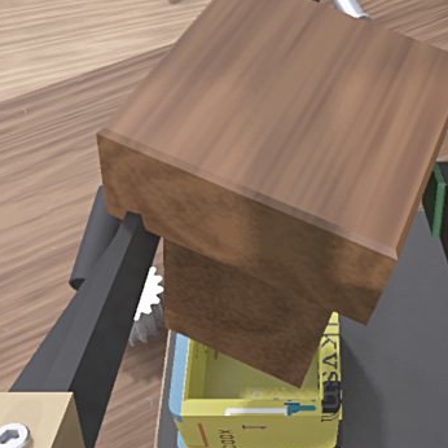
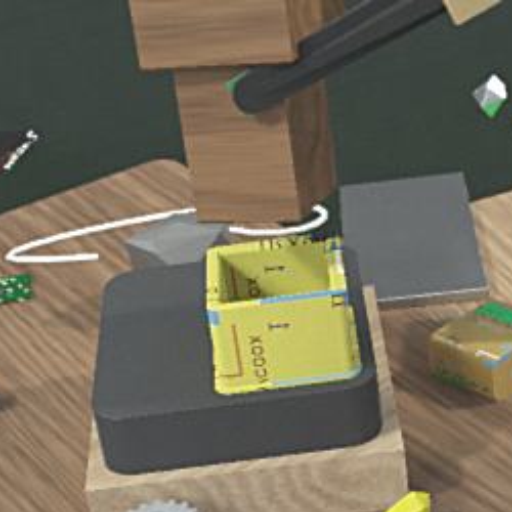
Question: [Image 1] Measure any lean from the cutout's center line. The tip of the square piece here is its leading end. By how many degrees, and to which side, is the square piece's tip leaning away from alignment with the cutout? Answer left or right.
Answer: 8 degrees, left

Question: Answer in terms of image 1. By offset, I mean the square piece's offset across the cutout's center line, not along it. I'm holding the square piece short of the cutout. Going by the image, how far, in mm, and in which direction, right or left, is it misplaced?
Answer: 2 mm, right

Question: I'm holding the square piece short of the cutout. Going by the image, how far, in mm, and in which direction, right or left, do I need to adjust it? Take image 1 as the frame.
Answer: 2 mm, left

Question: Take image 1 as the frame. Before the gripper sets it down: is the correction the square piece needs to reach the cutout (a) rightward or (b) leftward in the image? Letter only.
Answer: b

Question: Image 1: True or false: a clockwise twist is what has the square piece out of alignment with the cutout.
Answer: True

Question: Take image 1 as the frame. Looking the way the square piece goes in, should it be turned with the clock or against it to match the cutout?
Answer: Against it

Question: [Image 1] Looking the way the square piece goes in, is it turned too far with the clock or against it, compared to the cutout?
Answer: With it

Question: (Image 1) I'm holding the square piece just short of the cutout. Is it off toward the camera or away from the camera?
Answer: It's off toward the camera.

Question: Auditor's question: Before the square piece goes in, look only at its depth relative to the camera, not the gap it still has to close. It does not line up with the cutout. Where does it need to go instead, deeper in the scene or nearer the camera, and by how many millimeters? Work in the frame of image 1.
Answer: Deeper in the scene, 1 mm

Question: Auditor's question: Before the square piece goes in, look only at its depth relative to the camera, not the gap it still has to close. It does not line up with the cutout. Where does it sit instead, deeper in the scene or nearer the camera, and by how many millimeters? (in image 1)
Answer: Nearer the camera, 1 mm

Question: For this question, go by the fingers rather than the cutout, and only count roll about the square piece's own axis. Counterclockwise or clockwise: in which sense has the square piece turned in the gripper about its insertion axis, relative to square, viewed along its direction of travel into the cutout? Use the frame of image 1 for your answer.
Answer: Clockwise

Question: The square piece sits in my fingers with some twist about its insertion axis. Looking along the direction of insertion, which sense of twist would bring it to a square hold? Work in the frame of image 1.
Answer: Counterclockwise
